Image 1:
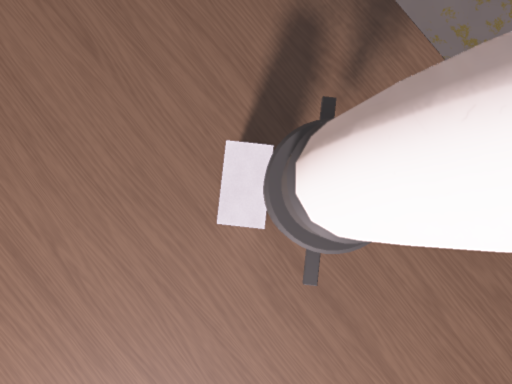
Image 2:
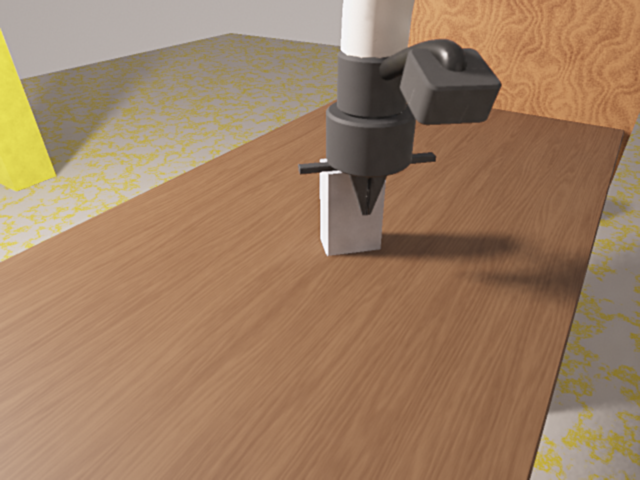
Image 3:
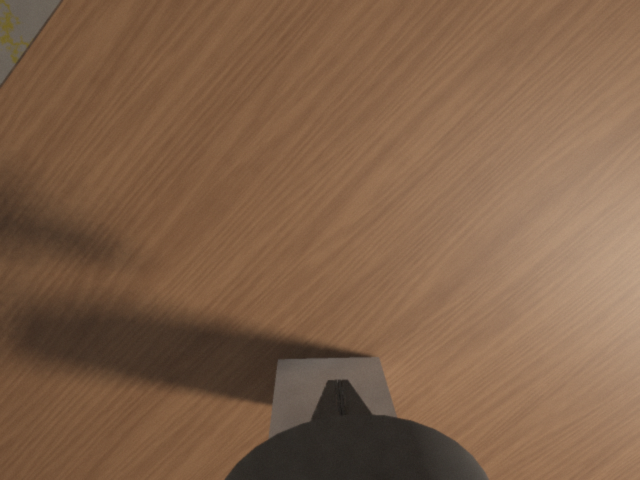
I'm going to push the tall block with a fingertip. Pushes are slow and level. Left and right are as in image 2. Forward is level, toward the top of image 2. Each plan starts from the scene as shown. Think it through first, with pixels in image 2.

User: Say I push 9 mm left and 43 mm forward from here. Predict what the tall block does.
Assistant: Center of mass: (351, 206)
Path: (365, 213) to (352, 190)
The push is 65 mm up, and the edge of the base is 16 mm past the center of mass.
Tipping takes table friction over about 0.2, and most tables have more.
Answer: It starts to tip over.

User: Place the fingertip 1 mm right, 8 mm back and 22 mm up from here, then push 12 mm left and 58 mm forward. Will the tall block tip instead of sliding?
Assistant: Center of mass: (351, 206)
Path: (368, 196) to (351, 168)
The push is 86 mm up, and the edge of the base is 16 mm past the center of mass.
Tipping takes table friction over about 0.2, and most tables have more.
Answer: Yes.
